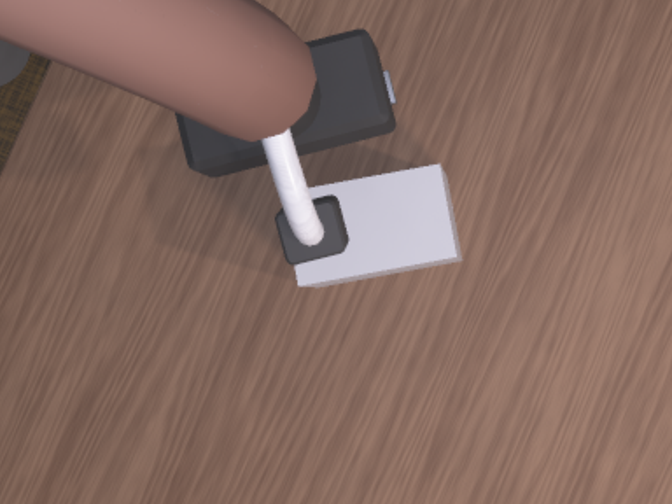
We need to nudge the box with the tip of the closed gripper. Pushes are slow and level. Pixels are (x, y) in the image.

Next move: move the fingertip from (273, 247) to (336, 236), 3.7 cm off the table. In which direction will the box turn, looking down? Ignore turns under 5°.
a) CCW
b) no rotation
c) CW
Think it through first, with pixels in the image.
In the image, it goes mostly right.
The center of mass is at (376, 228).
The push's line passes through the center of mass.
Pushing right, through the center of mass, slides it with almost no turn.
Answer: b
